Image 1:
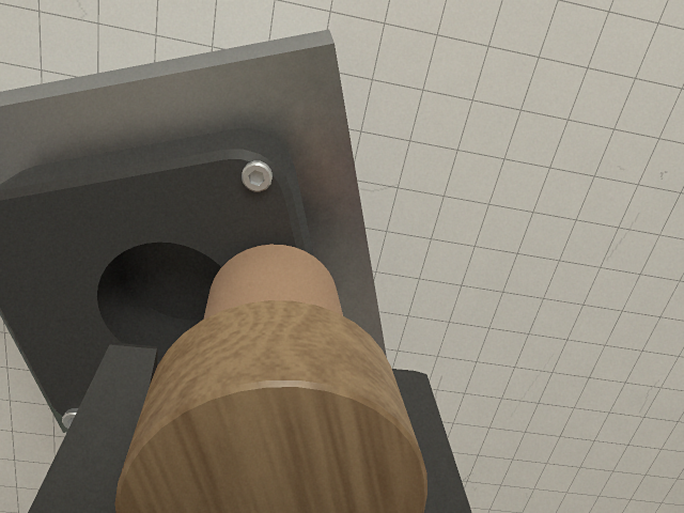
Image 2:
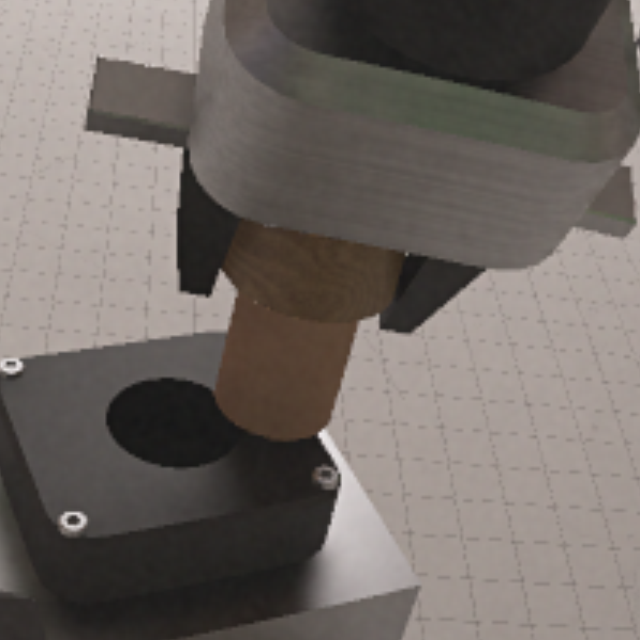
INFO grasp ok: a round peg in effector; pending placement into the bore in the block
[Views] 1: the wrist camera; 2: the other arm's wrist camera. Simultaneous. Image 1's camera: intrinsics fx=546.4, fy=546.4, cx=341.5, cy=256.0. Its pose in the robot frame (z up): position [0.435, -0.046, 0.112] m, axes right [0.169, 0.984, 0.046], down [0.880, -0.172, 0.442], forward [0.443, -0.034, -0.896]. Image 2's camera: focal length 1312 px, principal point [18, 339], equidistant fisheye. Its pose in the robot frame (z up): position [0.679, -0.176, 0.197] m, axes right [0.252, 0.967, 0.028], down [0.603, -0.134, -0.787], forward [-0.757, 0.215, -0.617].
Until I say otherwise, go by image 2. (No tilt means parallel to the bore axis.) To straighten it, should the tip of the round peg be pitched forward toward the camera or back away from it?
The tip should be pitched back away from the camera.
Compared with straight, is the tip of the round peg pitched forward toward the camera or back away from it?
The tip is pitched forward toward the camera.
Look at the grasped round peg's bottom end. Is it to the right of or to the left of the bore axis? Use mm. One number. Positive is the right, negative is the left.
20.3
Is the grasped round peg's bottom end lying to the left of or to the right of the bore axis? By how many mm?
Right, 20.3 mm
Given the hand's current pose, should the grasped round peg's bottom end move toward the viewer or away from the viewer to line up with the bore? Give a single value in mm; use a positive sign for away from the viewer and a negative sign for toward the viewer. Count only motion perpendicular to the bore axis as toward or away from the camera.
-8.2
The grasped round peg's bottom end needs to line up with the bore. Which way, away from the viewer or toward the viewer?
Toward
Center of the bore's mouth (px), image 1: [169, 305]
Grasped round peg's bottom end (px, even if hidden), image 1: [274, 299]
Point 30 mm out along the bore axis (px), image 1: [124, 404]
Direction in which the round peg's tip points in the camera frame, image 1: [-0.12, -0.39, 0.91]
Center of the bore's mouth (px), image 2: [173, 421]
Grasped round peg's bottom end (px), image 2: [271, 408]
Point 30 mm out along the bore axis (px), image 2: [188, 308]
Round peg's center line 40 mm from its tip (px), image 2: [312, 251]
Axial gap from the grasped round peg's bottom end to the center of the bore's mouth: 1.1 mm
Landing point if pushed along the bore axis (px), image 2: [270, 412]
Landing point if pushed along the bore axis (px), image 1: [274, 296]
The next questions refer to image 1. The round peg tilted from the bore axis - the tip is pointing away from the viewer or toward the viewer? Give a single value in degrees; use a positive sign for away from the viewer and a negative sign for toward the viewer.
4
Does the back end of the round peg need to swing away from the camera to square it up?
Yes
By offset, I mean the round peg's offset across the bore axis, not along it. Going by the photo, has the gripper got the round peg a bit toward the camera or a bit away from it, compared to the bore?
A bit toward the camera, 8.7 mm.
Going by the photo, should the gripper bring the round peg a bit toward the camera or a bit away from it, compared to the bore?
A bit away from the camera, 8.7 mm.
